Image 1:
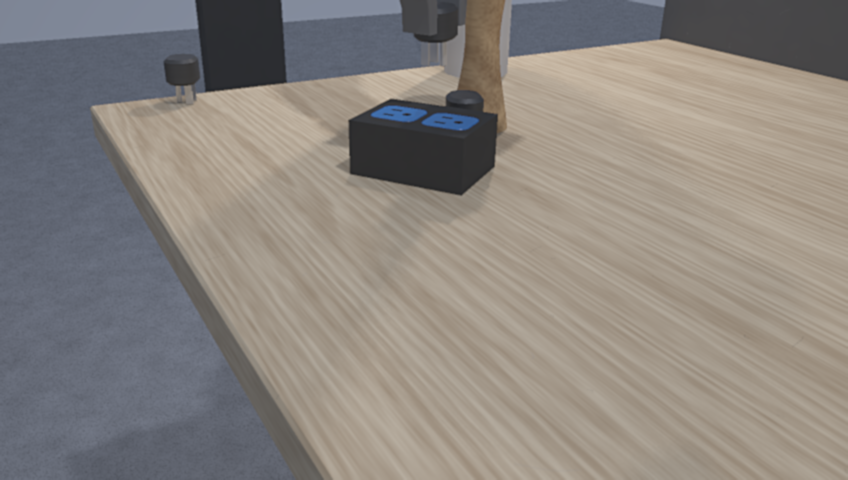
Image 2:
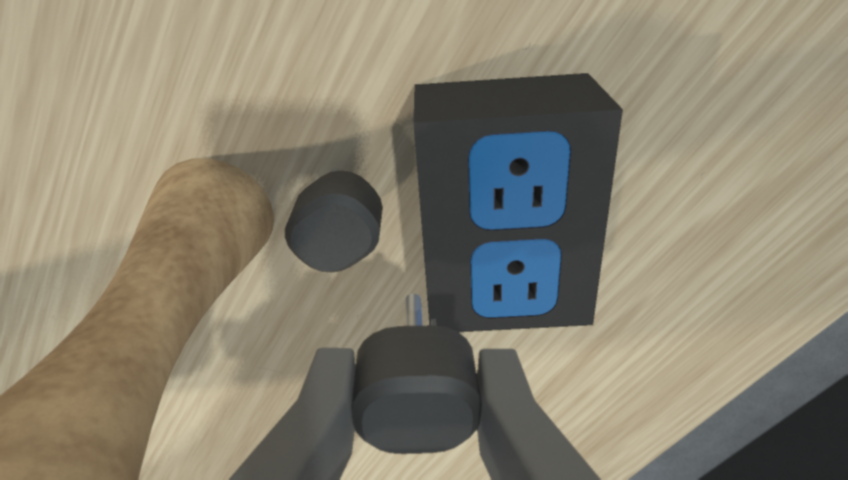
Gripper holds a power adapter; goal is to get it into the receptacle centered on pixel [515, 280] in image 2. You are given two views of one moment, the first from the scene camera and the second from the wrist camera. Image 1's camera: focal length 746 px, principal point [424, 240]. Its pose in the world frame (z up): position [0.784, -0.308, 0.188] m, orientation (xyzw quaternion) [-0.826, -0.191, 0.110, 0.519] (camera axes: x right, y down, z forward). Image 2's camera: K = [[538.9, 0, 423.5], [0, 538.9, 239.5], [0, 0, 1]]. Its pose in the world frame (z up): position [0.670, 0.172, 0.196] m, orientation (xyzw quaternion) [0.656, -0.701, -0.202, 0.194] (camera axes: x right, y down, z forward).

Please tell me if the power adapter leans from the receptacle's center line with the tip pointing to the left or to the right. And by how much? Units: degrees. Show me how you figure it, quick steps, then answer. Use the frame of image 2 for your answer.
Tip at [412, 313]
30 mm back along its center line: [416, 388]
If it were straight, that would be at [411, 388]
The difference has a component of 4.3 px to the right
At about 3.8 px/mm, that's 4.3 / 3.8 = 1.1 mm
Its tail end leans asin(1.1 / 30) = 2° that way, so its tip points to the left
Answer: Left, 2 degrees

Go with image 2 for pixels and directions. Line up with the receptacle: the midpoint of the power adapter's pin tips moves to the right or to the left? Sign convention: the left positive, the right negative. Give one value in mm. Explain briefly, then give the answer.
Tip at [412, 313], receptacle at [515, 280]
Gap along the axis ≈ 28.2 mm
Pushed straight in, it lands at [413, 261]
Its miss has a component of 98.4 px to the left
Scale that way ≈ 2.81 px/mm
Offset = 98.4 / 2.81 = 35.0 mm
Answer: -35.0

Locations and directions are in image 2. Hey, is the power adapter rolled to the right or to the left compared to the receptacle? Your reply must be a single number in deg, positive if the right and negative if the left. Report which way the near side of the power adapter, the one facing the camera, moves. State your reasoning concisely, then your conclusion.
Across its tip, its midline runs from [389, 313] to [435, 313]
Matched to the receptacle, that would run from [390, 315] to [435, 311]
So it's rolled about 4° to the right
Answer: +4

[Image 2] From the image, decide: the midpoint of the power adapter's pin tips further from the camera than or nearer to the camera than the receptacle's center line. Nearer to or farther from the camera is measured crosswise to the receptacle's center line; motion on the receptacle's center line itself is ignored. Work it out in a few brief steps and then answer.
Image 2: tip at [412, 313], receptacle at [515, 280]
Image 1: tip at [435, 64], receptacle at [399, 113]
Let g be the gap along the axis, d the offset away from image 2's camera, and s the offset to the right in image 2
s ≈ -35.0 mm
In image 2 it looks 2.7 mm out along the axis: 0.62 g + 0.78 d + 0.11 s = 2.7
In image 1 it looks 34.6 mm out along the axis: 0.96 g + 0.11 d - 0.26 s = 34.6
Solving: g = 28.2 mm, d = -14.0 mm
Answer: Nearer
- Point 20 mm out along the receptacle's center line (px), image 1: [399, 85]
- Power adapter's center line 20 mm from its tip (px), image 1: [435, 36]
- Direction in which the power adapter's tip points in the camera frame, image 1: [0.01, 0.89, 0.46]
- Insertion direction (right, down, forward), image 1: [-0.02, 0.90, 0.44]
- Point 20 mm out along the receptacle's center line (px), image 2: [524, 317]
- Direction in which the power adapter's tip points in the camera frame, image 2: [-0.05, -0.54, 0.84]
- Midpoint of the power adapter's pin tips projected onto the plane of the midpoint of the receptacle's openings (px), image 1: [435, 103]

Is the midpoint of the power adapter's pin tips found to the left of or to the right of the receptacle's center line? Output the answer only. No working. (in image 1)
Right

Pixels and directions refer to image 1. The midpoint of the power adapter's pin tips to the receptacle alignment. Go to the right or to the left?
Left
